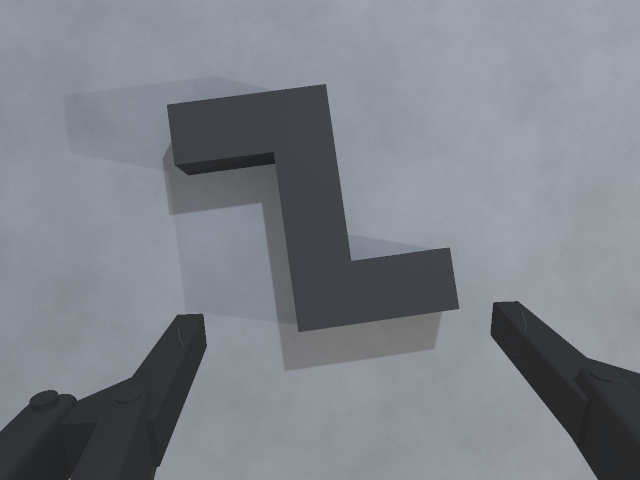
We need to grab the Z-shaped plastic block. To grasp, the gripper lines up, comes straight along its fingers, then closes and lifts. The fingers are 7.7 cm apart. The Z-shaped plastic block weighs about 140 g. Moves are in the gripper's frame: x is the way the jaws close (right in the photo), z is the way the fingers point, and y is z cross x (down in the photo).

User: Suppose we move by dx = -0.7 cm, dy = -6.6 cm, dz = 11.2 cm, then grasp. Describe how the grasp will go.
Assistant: The fingers miss it, and close on air.

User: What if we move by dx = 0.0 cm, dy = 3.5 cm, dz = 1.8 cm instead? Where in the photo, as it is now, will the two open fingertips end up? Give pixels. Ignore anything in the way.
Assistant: (227, 401) and (462, 391)

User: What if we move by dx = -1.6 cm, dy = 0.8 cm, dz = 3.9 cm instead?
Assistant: (184, 300) and (403, 291)

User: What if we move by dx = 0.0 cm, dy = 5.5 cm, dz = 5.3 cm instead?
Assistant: (244, 388) and (431, 380)

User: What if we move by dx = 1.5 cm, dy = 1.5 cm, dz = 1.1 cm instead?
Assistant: (266, 357) and (521, 346)

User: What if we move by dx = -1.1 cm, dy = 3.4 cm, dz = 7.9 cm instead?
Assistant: (224, 315) and (395, 308)

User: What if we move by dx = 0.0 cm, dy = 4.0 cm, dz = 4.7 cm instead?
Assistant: (240, 365) and (437, 356)

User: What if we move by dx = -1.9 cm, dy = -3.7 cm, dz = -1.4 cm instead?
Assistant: (88, 211) and (445, 199)

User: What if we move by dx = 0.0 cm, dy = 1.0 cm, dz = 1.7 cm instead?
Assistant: (219, 332) and (468, 322)
